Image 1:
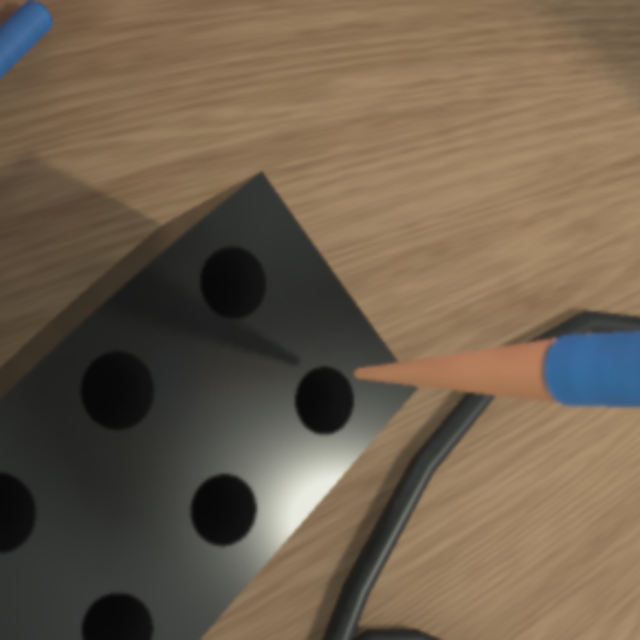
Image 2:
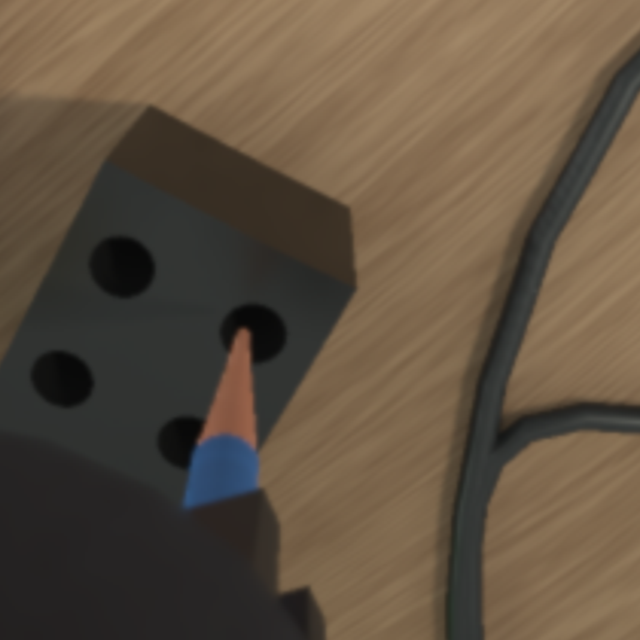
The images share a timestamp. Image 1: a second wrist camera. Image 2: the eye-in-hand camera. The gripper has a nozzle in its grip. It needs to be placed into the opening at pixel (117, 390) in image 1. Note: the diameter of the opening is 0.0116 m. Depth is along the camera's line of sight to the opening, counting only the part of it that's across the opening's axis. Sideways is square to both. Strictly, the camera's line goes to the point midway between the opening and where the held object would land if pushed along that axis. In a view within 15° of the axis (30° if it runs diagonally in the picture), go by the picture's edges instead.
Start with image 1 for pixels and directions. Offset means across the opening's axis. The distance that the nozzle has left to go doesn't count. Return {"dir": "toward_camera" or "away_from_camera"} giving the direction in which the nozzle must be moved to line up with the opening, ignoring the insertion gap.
{"dir": "toward_camera"}

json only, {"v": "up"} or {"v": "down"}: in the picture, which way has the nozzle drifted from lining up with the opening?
{"v": "up"}

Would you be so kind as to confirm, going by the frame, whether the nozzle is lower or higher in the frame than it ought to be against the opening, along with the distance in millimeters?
Higher, 1.9 mm
